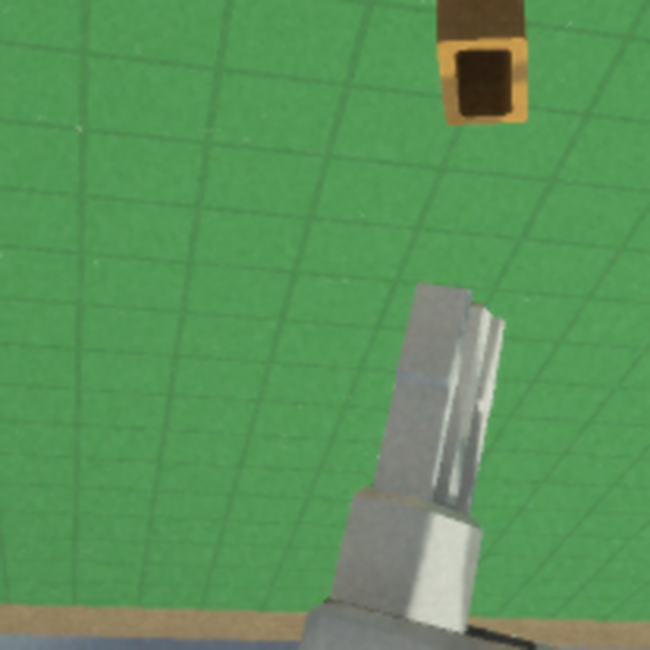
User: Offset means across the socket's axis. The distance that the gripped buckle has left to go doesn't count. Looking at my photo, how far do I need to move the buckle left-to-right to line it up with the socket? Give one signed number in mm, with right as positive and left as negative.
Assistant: +3.7 mm

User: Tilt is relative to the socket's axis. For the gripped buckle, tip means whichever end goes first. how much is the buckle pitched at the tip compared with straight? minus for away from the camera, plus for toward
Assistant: +9°

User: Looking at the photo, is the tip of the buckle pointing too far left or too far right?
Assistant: It's pointing too far right.

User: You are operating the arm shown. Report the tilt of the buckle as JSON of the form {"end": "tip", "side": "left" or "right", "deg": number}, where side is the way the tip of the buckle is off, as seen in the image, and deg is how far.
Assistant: {"end": "tip", "side": "right", "deg": 13}

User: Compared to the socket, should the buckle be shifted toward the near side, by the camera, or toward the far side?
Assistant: Toward the near side, 8.3 mm.

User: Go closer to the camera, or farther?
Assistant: Closer.

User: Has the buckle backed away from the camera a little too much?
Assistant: Yes
